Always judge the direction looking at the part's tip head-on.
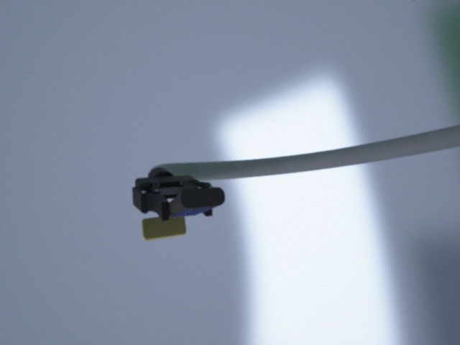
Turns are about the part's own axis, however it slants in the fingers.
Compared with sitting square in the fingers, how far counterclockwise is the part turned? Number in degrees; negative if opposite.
0.0
